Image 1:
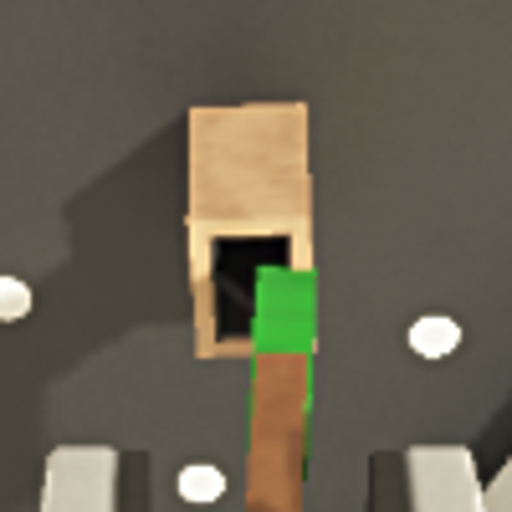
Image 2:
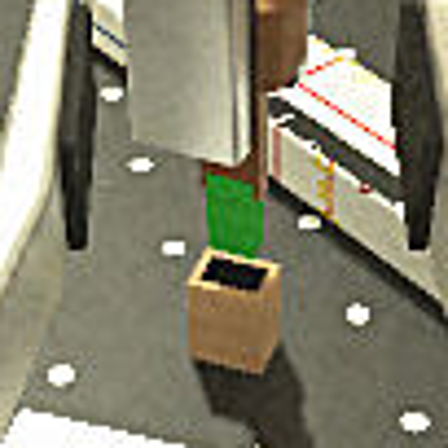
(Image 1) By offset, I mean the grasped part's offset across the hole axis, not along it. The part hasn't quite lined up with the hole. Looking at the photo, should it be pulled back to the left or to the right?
It should be pulled back to the left.

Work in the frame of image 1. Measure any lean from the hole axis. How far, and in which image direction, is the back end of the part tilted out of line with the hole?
3° to the left

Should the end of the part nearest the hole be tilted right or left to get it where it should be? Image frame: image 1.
left
